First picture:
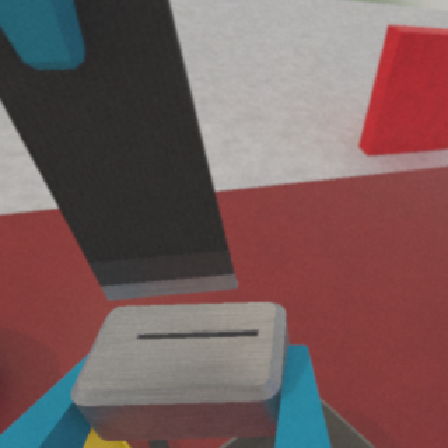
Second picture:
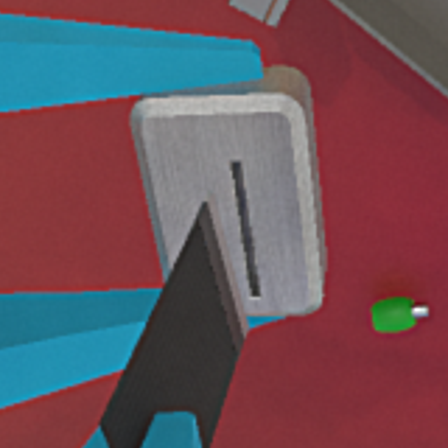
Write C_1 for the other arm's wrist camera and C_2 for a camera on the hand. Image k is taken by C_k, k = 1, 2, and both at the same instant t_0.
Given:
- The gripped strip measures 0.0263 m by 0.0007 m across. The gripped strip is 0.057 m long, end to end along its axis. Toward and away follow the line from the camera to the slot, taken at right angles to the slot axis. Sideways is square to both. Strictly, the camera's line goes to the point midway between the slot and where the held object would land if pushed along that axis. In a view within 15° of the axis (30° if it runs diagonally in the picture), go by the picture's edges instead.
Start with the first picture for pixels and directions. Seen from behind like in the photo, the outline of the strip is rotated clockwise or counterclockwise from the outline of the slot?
counterclockwise
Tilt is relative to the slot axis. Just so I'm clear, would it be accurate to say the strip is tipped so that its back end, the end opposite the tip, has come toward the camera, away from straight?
Yes
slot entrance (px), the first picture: (197, 334)
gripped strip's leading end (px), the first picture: (173, 293)
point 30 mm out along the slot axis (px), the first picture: (160, 221)
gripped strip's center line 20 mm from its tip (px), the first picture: (142, 211)
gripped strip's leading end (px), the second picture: (229, 261)
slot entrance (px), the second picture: (245, 233)
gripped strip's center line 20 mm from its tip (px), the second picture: (203, 329)
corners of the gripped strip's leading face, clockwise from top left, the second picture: (208, 192), (213, 192), (248, 324), (244, 325)
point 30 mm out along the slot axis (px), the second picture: (221, 326)
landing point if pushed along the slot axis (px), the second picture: (239, 224)
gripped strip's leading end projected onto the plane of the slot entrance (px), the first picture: (189, 337)
